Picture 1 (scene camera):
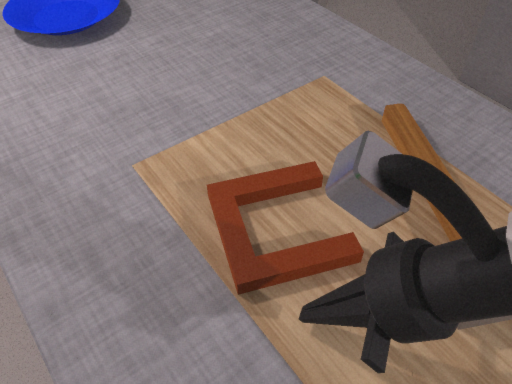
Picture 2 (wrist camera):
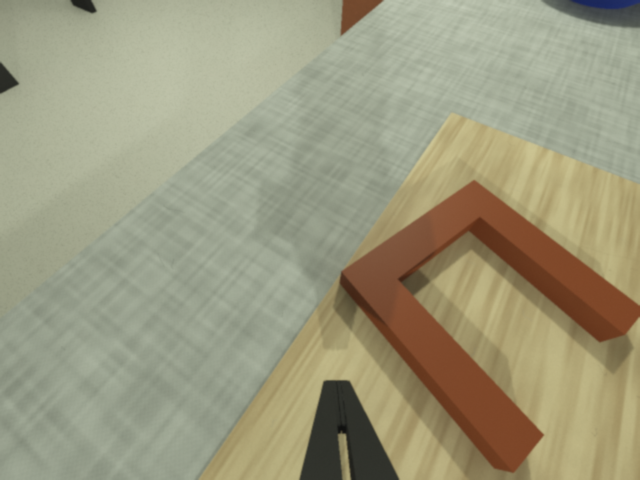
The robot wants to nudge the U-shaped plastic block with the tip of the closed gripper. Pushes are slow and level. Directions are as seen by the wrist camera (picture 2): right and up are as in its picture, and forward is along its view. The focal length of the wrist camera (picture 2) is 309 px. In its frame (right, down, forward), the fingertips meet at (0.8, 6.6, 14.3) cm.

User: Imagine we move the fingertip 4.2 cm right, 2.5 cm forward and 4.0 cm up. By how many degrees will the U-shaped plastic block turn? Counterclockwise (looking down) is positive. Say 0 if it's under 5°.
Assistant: -7

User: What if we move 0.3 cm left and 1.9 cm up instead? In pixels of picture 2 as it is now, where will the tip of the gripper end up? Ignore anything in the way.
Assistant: (330, 342)

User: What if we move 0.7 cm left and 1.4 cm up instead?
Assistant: (321, 353)

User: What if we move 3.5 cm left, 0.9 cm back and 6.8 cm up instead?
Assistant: (256, 235)
